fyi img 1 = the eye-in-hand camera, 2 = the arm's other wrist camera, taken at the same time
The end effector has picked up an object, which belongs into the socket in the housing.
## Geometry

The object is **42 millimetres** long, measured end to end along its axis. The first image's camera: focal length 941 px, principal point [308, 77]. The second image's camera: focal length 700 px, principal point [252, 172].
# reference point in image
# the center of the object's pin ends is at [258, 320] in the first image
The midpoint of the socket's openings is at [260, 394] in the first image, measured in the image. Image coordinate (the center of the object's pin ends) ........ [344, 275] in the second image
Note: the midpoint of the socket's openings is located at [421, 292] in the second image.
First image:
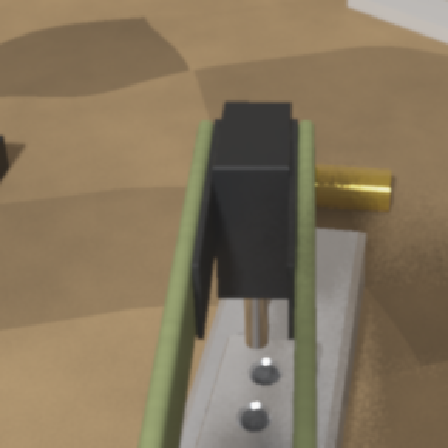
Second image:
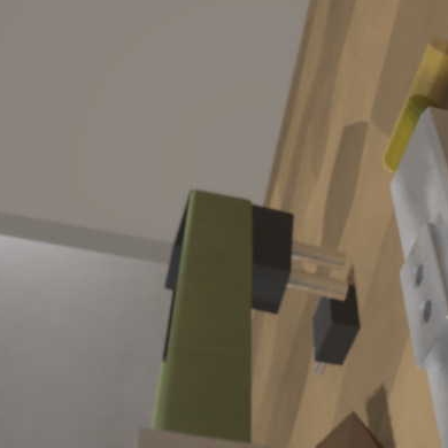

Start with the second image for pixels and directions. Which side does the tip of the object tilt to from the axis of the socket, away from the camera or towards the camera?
towards

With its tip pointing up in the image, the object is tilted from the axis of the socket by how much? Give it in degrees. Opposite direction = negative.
-3

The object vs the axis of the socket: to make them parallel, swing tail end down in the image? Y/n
yes

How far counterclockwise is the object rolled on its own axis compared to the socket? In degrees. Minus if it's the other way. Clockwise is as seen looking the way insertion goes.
8

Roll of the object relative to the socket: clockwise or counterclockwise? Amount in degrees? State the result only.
8° counterclockwise
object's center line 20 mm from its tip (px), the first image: [256, 236]
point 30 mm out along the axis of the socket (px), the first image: [256, 284]
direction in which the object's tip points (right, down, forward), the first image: [-0.01, 0.91, 0.42]
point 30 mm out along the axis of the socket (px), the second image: [305, 271]
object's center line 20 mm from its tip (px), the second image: [266, 257]
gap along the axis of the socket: 20 mm
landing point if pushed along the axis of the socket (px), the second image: [420, 289]
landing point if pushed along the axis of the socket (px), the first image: [260, 391]

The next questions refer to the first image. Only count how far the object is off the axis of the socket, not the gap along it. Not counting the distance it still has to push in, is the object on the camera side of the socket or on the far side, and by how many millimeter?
On the far side, 1 mm.
